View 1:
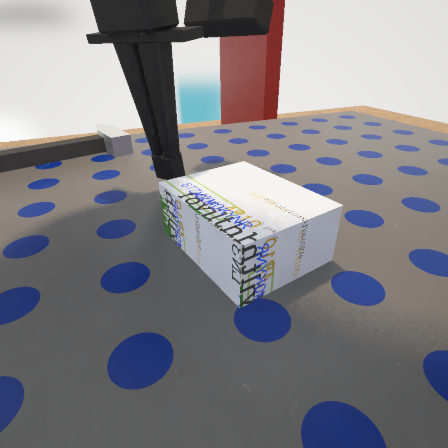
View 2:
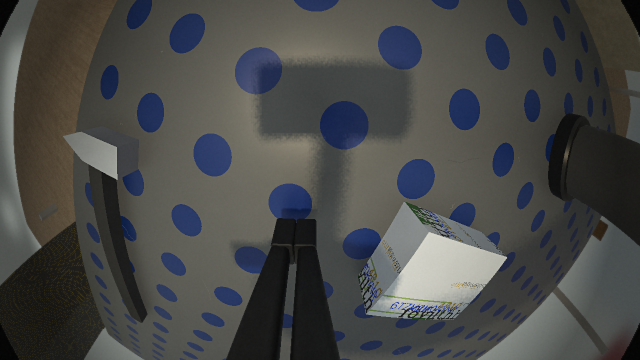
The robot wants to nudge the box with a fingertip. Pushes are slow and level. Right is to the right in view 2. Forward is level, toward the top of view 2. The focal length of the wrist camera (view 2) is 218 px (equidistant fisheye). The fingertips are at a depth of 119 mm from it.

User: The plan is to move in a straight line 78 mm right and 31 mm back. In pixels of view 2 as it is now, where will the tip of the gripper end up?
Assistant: [416, 261]

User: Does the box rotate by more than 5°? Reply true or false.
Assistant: false
